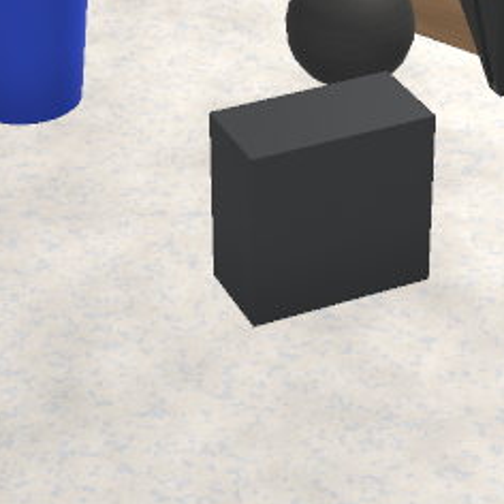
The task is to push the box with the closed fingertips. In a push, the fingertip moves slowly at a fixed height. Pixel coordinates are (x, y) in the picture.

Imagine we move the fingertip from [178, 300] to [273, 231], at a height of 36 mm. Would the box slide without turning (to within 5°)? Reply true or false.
true
